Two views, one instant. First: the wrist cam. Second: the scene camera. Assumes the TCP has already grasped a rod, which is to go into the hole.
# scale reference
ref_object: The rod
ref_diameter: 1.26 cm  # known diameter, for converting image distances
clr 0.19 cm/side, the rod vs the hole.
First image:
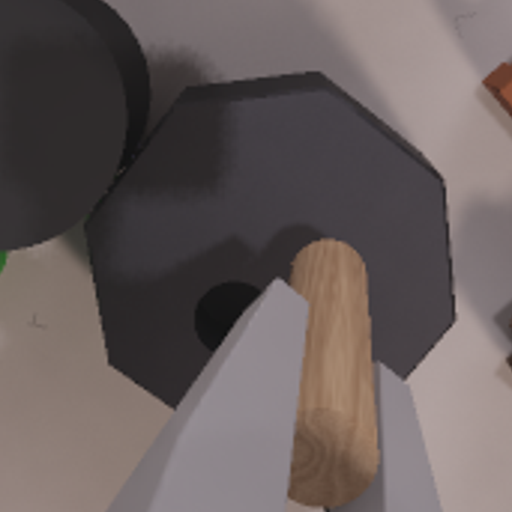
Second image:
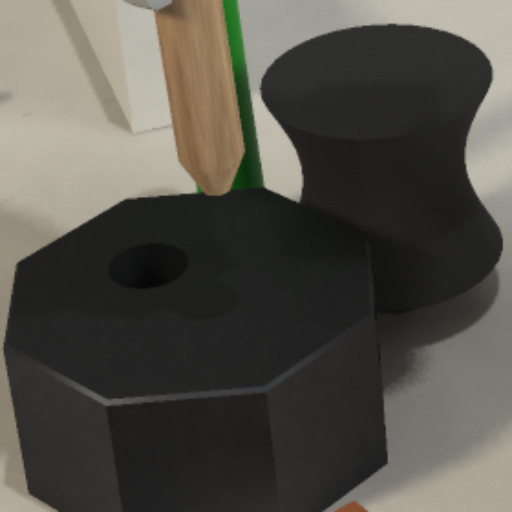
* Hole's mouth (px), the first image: x=234, y=320
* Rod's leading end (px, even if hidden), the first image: x=328, y=262
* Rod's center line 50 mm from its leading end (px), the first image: x=324, y=375
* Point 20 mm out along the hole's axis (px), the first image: x=231, y=353
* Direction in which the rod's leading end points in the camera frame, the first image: [-0.04, -0.37, 0.93]
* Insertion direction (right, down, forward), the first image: [-0.10, -0.33, 0.94]
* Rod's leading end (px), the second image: x=217, y=189
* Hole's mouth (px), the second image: x=148, y=265
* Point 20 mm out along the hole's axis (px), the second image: x=136, y=180
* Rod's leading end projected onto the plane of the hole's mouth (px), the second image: x=232, y=313
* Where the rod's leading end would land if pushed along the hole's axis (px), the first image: x=320, y=226
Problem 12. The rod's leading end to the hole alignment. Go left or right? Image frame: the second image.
Left
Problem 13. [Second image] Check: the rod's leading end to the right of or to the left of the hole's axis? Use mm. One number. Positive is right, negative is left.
15.1
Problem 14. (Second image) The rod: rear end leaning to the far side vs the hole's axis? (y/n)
Yes
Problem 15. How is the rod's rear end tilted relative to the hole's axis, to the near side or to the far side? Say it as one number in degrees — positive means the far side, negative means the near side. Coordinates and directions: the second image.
4
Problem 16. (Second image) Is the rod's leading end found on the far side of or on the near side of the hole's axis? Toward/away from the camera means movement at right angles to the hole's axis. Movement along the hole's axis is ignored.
Near side
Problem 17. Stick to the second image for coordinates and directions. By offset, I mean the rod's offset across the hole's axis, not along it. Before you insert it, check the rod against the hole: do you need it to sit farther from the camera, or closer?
Farther
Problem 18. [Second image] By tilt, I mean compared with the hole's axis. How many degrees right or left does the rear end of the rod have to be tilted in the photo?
2° right.
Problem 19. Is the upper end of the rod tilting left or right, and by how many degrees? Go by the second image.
Left, 2 degrees
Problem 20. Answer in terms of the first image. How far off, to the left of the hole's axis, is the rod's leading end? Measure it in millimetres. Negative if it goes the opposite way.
-18.0
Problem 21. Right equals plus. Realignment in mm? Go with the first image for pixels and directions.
-18.0 mm
